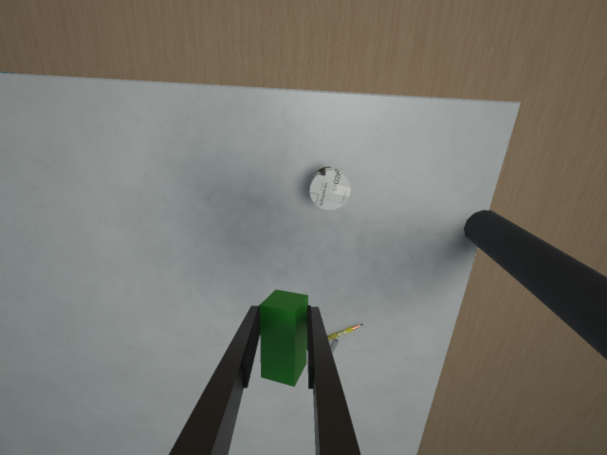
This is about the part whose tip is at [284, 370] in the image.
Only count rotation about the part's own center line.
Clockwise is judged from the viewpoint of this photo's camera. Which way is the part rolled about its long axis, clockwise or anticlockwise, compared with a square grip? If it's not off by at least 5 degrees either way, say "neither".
Clockwise
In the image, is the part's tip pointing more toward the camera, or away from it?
Away
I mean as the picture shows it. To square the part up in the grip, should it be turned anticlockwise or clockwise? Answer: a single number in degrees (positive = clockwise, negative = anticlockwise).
-19.7
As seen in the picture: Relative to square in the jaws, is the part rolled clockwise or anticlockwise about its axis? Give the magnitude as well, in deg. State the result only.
19.7 degrees clockwise
